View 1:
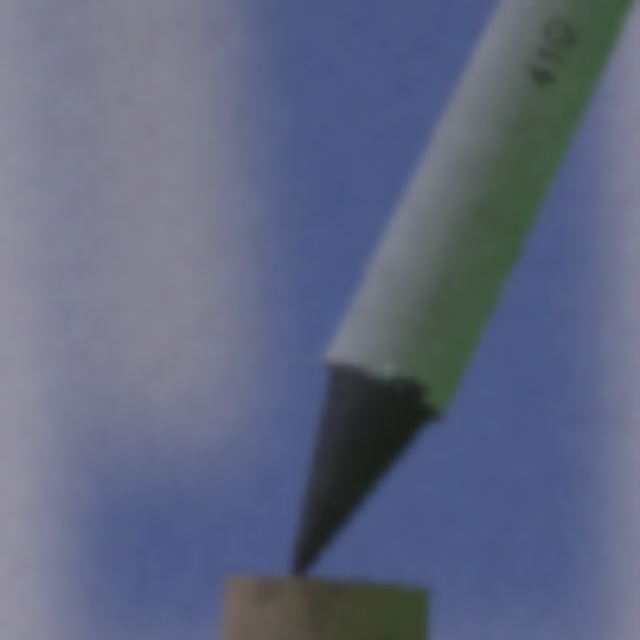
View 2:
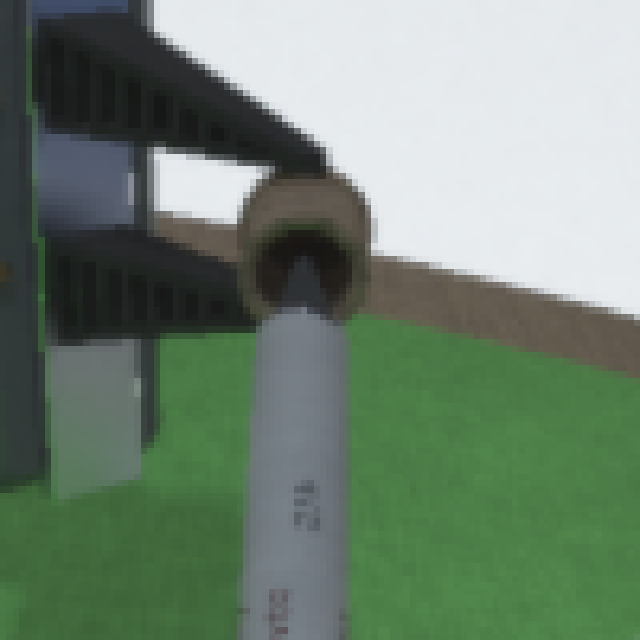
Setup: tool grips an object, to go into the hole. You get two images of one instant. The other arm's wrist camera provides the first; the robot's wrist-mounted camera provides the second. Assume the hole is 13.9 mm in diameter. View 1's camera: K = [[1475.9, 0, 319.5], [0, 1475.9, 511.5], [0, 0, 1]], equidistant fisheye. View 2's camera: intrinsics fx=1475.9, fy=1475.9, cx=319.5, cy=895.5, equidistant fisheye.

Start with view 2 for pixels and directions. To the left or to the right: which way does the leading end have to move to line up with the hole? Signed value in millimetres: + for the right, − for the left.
-0.1
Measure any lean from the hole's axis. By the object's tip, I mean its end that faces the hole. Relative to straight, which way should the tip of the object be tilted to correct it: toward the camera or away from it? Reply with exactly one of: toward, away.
away
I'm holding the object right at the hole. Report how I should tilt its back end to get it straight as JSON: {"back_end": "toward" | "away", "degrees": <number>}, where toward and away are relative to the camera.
{"back_end": "toward", "degrees": 21.7}
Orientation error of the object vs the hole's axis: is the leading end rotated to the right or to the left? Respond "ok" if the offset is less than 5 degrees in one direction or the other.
ok
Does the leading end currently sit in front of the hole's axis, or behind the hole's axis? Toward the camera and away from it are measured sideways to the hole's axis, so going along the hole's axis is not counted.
in front
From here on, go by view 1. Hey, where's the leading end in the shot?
(295, 576)
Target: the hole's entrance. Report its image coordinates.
(327, 584)
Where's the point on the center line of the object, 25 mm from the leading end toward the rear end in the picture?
(410, 334)
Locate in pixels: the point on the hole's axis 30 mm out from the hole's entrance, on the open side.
(347, 267)
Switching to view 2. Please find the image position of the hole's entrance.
(303, 277)
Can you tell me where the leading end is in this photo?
(304, 258)
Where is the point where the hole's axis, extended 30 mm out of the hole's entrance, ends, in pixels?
(301, 344)
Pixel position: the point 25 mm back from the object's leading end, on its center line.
(301, 373)
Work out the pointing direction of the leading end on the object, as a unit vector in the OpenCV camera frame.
[0.01, -0.88, 0.47]
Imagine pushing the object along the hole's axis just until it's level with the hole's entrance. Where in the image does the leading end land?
(304, 257)
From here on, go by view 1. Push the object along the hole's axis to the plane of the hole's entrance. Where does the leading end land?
(294, 582)
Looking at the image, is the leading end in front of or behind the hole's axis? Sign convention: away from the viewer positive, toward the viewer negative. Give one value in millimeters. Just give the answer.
0.1
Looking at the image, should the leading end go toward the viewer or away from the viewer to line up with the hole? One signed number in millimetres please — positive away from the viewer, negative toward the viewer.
-0.1
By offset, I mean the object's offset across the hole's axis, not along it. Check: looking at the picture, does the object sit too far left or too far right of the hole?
Too far left
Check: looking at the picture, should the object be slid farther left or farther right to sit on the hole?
Farther right
